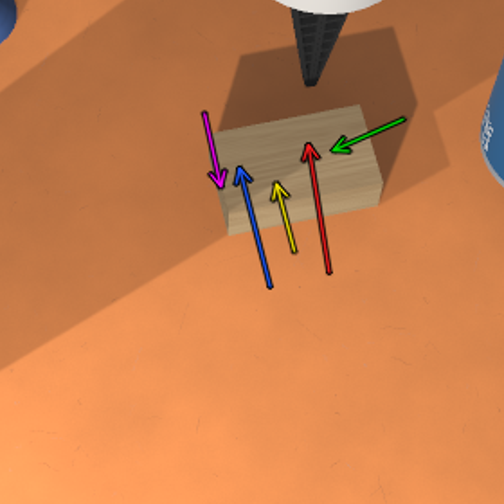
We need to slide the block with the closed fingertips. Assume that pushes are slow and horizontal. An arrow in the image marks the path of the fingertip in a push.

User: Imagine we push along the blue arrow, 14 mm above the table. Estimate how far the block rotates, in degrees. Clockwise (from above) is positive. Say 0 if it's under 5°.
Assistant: 33
